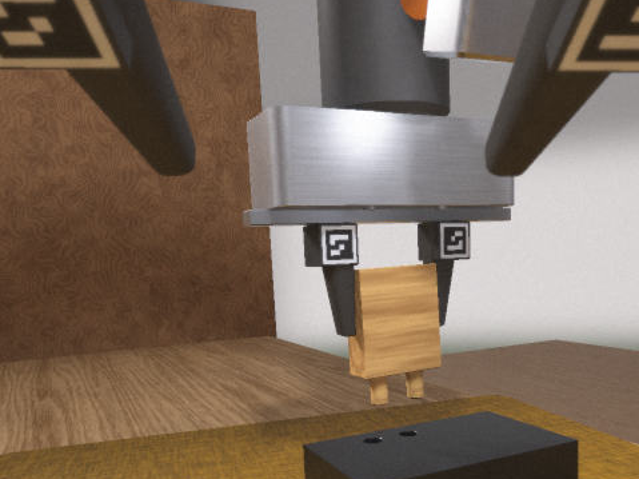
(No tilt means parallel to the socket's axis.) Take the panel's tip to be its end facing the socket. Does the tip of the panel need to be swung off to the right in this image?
No.
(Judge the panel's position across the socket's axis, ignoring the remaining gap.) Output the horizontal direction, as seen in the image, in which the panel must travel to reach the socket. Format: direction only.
left
